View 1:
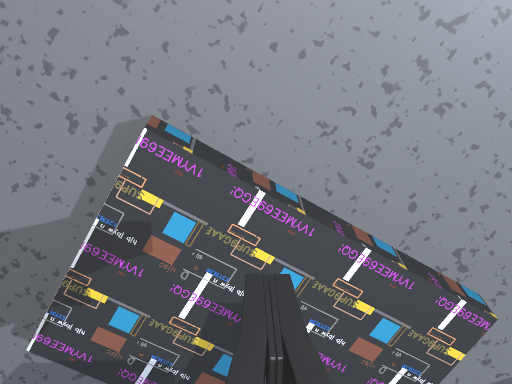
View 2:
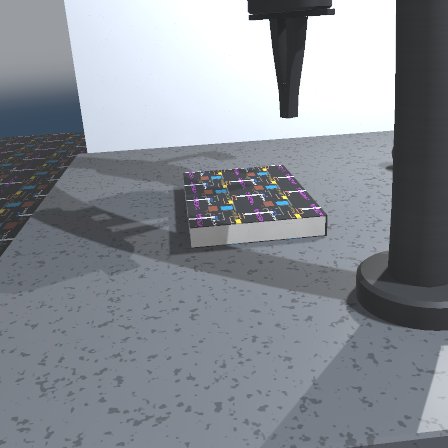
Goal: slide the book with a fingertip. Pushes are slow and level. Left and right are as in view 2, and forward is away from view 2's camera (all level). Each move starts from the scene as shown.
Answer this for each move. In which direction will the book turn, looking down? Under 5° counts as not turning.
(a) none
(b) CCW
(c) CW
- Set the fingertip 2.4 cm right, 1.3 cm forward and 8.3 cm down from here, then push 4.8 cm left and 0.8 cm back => b
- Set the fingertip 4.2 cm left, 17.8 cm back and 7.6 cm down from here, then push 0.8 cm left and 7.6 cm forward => a
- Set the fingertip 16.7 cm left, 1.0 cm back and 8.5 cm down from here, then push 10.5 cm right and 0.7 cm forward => c
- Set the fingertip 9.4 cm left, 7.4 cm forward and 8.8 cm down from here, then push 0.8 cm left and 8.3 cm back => b
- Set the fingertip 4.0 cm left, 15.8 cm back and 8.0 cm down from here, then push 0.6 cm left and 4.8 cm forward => a
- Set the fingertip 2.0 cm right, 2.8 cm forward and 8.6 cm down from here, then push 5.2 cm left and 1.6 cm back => b
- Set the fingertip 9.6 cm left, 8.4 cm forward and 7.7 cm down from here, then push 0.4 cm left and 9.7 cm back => b
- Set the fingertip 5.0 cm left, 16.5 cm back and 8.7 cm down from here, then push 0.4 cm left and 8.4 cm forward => a
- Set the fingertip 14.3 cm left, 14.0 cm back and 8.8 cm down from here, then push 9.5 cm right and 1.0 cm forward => b
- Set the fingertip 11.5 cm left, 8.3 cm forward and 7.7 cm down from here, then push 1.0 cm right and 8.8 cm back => b
